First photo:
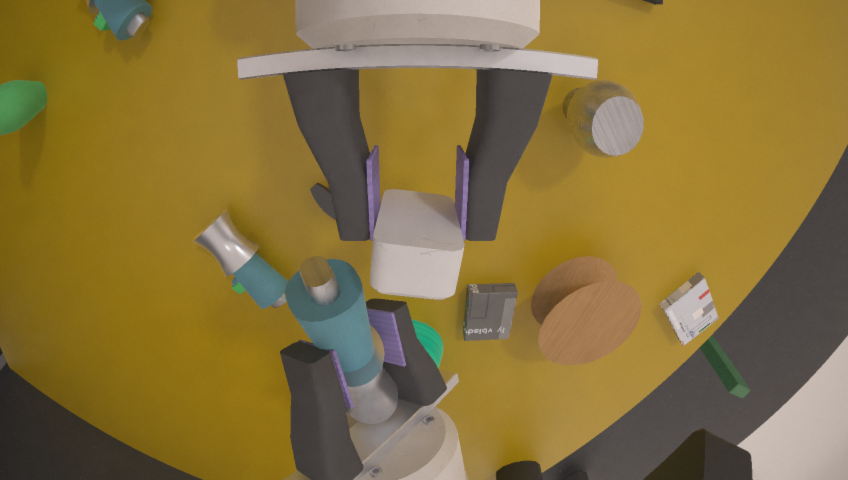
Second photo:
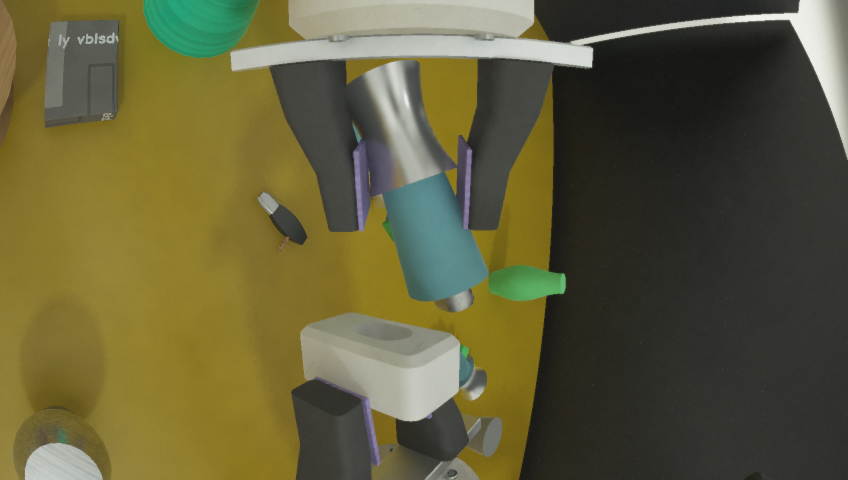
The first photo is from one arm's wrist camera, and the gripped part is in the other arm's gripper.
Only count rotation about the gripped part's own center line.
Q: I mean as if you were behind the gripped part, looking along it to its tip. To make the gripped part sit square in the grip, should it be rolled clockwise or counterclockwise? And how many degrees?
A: Clockwise, 26 degrees
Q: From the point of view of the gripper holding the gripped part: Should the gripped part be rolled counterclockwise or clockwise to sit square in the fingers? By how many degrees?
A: Clockwise, 26 degrees
